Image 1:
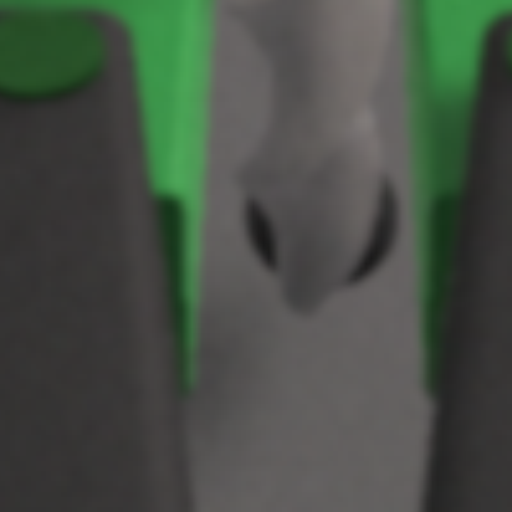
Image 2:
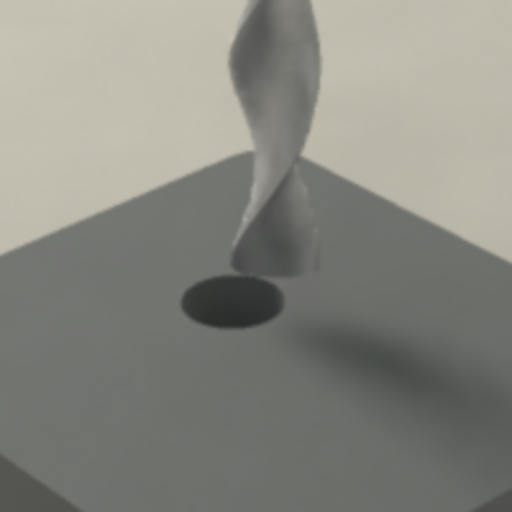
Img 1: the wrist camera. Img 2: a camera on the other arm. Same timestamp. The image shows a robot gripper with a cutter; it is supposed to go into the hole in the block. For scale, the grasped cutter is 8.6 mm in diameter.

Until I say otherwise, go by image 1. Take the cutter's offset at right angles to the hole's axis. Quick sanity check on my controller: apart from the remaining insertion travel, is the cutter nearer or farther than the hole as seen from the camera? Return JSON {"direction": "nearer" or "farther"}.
{"direction": "nearer"}
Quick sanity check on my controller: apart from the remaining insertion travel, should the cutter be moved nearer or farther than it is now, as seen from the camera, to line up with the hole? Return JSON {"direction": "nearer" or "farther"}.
{"direction": "farther"}
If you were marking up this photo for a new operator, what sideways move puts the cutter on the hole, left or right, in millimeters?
Right, 0.7 mm
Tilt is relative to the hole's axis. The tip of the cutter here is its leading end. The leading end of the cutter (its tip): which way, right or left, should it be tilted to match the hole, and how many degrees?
Left, 3°
